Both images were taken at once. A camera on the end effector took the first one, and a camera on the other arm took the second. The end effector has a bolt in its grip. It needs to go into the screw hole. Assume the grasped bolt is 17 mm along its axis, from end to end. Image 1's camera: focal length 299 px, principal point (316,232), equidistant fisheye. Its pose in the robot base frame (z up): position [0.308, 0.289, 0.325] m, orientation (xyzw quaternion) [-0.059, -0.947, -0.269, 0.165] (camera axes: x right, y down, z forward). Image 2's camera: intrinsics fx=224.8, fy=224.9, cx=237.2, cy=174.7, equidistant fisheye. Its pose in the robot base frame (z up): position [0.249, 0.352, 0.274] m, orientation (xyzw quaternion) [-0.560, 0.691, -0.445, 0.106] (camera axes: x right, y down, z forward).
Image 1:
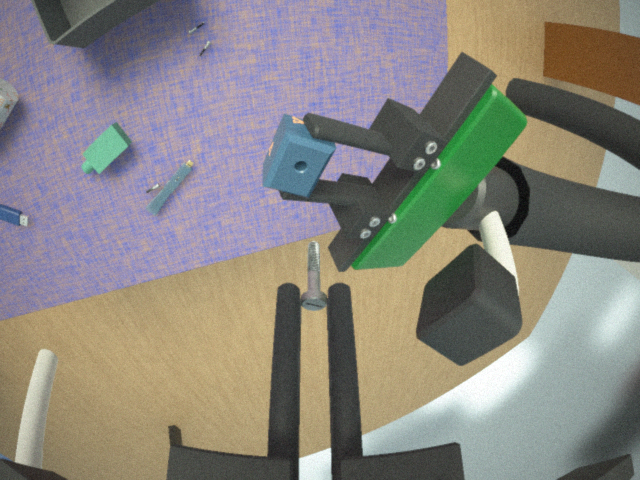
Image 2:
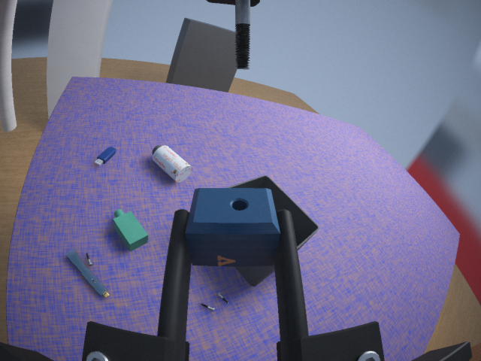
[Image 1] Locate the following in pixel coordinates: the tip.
(313,245)
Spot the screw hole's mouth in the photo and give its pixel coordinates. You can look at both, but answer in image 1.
(300,166)
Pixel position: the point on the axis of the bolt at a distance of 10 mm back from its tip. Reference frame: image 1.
(313,277)
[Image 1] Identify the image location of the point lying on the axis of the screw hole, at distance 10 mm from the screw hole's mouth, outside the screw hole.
(304,185)
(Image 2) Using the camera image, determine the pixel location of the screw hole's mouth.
(239,204)
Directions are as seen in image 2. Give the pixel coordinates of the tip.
(242,69)
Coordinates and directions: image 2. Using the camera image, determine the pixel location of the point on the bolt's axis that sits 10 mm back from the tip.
(242,20)
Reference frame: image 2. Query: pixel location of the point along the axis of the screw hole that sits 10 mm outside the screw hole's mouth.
(240,172)
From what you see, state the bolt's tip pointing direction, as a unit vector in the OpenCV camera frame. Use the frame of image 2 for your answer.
[0.00, 0.90, 0.44]
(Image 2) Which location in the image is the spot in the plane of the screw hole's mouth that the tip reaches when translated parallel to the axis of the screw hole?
(239,204)
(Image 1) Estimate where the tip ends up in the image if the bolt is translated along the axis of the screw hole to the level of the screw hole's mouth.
(300,167)
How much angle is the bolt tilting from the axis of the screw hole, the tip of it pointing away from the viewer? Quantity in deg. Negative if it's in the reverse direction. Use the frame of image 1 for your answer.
3
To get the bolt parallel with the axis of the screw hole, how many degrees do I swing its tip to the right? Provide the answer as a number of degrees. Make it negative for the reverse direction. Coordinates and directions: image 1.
-7
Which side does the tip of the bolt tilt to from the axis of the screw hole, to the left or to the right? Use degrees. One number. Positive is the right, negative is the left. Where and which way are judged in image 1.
7
